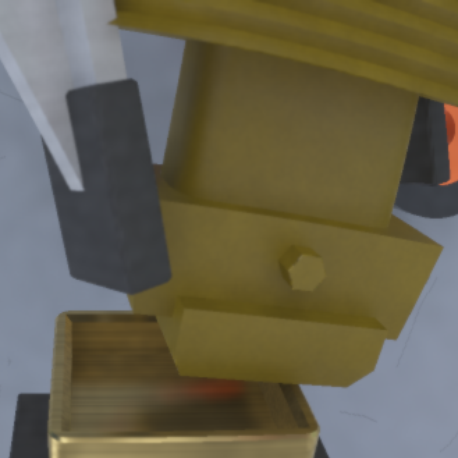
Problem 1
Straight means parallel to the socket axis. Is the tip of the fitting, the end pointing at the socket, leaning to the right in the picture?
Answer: No
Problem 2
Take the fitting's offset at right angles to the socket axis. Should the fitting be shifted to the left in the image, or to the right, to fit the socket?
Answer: It should be shifted to the left.
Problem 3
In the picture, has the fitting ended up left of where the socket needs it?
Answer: No
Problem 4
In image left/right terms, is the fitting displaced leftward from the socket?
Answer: No
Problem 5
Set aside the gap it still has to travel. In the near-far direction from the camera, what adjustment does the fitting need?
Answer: Move it nearer the camera.
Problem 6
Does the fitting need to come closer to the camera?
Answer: Yes.
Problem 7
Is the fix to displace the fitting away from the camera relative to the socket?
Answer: No
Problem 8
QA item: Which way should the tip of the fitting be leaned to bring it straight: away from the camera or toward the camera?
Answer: The tip should be leaned 4° away from the camera.
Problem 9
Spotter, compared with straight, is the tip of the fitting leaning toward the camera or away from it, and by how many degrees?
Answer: Toward the camera, 4°
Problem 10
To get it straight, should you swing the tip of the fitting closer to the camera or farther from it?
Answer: farther
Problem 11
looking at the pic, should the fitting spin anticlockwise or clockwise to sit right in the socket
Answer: clockwise
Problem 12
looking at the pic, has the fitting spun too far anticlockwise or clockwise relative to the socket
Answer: anticlockwise
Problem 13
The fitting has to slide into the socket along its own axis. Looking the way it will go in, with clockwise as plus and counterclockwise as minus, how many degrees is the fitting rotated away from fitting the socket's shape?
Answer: -4°
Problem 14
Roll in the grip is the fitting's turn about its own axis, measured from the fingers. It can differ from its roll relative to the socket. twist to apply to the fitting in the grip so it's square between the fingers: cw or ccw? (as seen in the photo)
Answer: ccw
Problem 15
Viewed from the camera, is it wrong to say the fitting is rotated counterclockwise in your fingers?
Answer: Yes
